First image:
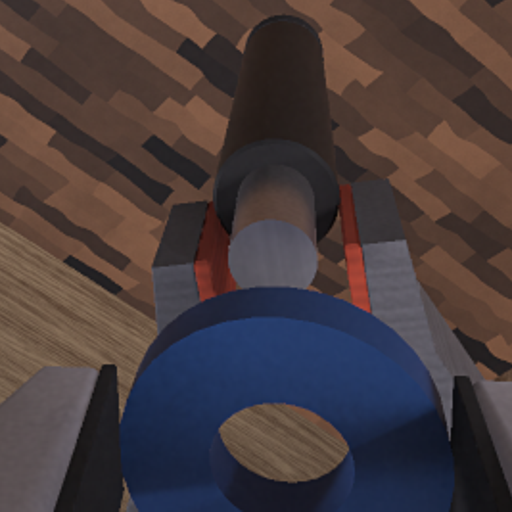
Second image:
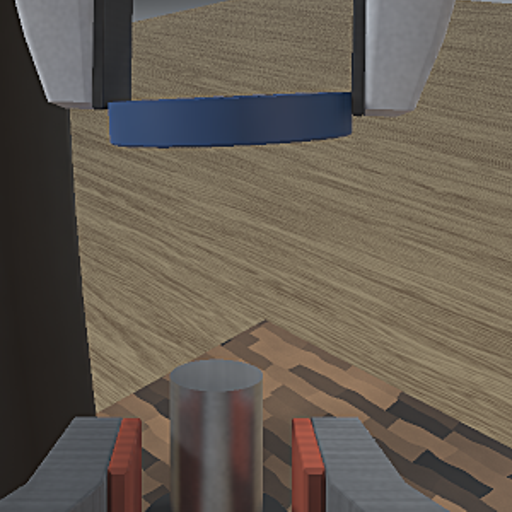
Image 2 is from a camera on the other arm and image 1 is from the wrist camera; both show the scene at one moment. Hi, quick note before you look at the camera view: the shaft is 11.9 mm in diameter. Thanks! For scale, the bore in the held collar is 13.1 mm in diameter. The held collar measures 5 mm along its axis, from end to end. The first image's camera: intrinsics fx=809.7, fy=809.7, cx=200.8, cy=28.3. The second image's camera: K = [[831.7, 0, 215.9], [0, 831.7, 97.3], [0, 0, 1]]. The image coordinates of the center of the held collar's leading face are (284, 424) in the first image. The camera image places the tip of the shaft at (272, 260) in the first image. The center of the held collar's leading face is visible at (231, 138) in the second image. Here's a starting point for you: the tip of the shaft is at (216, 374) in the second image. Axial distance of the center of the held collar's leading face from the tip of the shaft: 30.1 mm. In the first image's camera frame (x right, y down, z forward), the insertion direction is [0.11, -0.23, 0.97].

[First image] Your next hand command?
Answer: Swing the held collar's rear end 2.5° right, pivoting on its leading end. Move the held collar 2 mm left. Then slide it straight on.
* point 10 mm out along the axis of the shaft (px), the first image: (270, 302)
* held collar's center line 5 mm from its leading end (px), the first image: (281, 463)
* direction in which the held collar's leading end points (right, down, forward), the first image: [0.15, -0.24, 0.96]
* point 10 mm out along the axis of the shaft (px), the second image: (216, 296)
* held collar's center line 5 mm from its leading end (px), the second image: (229, 98)
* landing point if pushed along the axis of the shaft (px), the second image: (231, 376)
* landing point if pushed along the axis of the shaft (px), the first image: (287, 264)

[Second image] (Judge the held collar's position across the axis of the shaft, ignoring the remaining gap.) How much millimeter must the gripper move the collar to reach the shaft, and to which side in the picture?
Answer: 2 mm to the left

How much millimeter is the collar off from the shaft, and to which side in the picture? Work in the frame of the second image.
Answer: 2 mm to the right
